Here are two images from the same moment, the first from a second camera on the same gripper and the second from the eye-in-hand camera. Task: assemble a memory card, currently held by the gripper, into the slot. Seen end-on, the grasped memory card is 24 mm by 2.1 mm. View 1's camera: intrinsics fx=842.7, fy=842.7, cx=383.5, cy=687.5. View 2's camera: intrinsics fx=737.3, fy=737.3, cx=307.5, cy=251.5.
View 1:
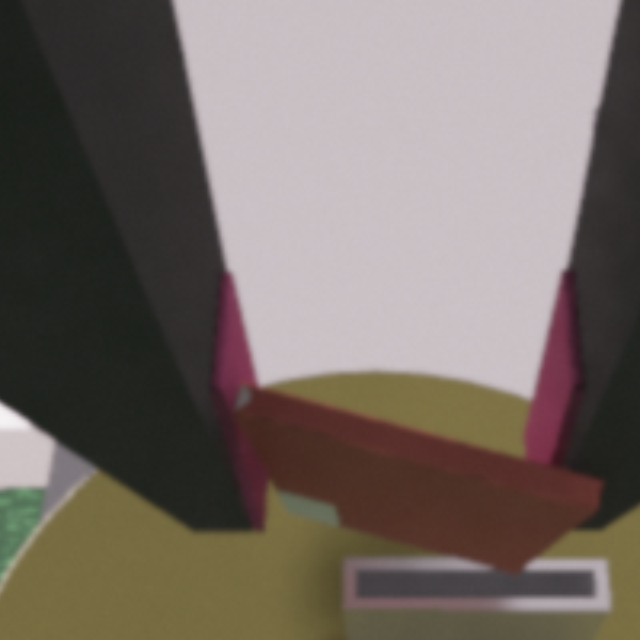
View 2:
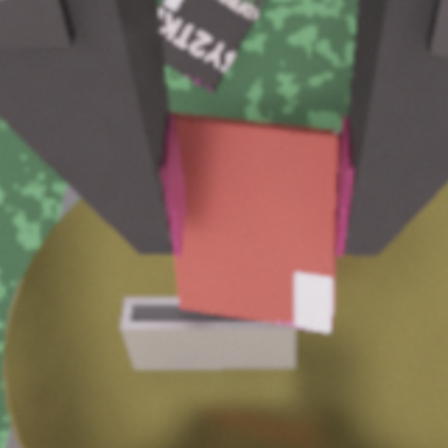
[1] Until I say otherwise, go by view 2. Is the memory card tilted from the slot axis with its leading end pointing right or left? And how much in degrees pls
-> 2° left
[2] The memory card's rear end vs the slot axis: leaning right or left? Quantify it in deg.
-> 2° right
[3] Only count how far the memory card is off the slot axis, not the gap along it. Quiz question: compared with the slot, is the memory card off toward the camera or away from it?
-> Toward it
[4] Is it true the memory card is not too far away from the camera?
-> Yes
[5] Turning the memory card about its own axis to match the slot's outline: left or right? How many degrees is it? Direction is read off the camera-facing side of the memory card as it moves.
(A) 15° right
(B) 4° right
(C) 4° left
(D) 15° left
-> A
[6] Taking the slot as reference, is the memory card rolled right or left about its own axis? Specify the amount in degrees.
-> 15° left
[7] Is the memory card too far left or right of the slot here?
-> right
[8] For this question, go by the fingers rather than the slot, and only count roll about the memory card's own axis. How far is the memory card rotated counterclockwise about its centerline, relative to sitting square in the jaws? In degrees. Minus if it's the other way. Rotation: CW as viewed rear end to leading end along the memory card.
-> -15
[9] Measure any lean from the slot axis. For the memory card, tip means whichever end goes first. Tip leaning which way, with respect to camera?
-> Toward the camera.
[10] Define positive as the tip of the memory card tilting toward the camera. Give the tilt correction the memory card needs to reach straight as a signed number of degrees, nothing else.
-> -20
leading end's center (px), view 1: (404, 534)
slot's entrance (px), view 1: (475, 583)
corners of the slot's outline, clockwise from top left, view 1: (355, 568), (595, 570), (597, 598), (355, 597)
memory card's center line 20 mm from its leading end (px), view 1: (411, 488)
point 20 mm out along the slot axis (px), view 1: (499, 472)
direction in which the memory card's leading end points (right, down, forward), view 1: [0.00, -0.01, 1.00]
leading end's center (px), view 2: (255, 316)
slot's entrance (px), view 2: (209, 312)
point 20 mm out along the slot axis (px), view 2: (198, 237)
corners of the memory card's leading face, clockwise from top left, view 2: (184, 300), (333, 324), (330, 333), (179, 308)
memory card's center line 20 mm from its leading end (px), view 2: (251, 203)
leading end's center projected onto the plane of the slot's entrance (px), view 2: (256, 330)
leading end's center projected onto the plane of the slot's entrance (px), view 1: (404, 555)
